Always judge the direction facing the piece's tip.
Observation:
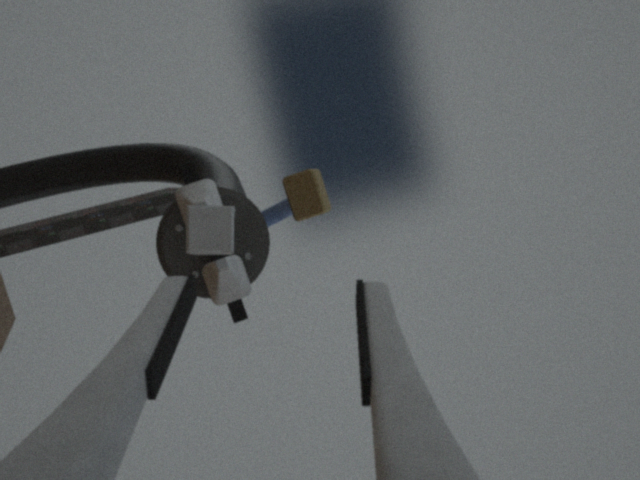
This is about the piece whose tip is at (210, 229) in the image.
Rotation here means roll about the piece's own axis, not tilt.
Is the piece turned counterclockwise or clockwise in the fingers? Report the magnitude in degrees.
Clockwise, 20°
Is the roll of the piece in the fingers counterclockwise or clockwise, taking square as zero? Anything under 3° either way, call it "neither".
Clockwise
